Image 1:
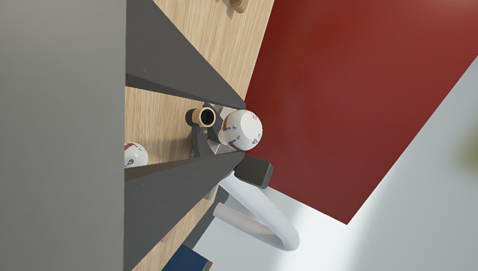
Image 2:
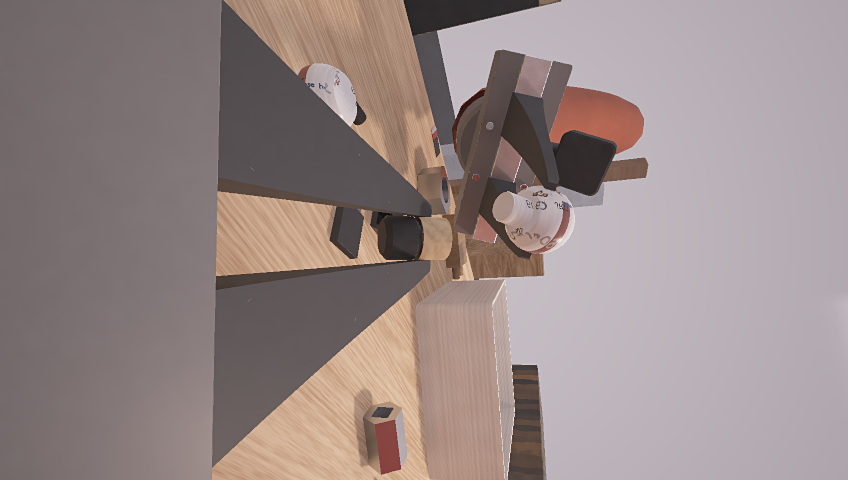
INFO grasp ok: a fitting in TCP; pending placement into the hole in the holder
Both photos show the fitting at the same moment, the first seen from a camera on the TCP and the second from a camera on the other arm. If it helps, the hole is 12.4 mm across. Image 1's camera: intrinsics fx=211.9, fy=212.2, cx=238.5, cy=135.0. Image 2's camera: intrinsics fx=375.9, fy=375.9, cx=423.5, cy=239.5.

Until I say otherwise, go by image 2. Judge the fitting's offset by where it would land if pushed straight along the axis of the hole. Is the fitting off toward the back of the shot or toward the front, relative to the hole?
Toward the front

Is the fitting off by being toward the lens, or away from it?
Toward the lens, 7.4 mm.

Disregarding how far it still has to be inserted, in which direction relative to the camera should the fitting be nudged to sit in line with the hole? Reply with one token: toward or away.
away

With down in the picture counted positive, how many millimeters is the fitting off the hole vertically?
-13.3 mm

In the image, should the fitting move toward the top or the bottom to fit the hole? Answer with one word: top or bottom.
bottom

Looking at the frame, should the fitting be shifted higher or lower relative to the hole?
Lower

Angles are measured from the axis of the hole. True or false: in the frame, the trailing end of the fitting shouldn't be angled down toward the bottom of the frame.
True

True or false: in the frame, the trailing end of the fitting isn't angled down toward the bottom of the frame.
False

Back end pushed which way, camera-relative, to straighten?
Toward the camera.

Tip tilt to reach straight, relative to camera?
9° away from the camera.

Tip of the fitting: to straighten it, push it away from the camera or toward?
Away
